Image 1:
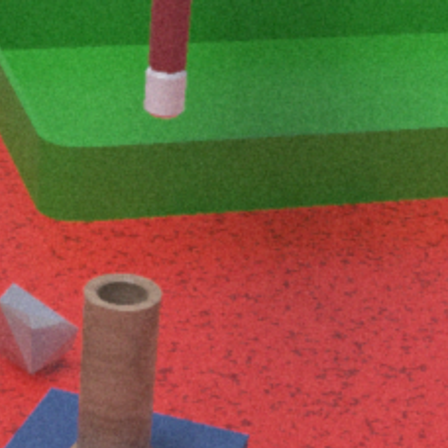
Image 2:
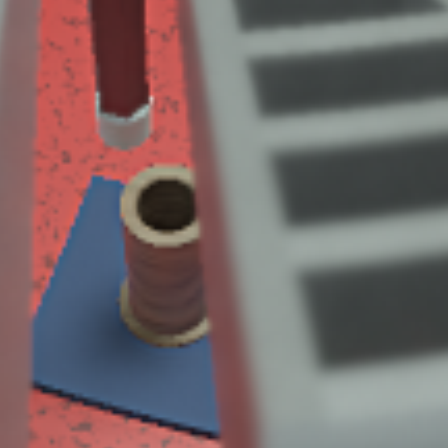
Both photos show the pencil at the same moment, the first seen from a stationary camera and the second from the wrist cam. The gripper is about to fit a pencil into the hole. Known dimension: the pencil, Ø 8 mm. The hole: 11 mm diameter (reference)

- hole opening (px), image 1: (122, 291)
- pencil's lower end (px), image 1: (163, 112)
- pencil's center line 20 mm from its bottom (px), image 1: (170, 16)
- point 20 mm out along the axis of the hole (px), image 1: (127, 206)
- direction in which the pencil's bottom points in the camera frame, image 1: [-0.06, 0.82, 0.57]
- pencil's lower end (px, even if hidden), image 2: (124, 131)
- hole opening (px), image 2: (168, 204)
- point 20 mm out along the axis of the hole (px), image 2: (166, 148)
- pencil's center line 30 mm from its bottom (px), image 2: (116, 12)
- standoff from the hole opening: 38.0 mm
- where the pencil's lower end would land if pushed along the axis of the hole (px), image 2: (133, 241)
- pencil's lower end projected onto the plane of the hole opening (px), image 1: (151, 277)

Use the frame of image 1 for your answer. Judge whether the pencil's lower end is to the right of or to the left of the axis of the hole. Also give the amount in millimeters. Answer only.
right, 6.1 mm

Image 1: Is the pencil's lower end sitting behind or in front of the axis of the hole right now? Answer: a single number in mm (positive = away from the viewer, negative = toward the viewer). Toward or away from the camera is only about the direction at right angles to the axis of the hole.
7.5

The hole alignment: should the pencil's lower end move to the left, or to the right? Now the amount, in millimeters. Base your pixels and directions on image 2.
right, 6.3 mm

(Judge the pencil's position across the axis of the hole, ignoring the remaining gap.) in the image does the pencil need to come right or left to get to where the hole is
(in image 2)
right
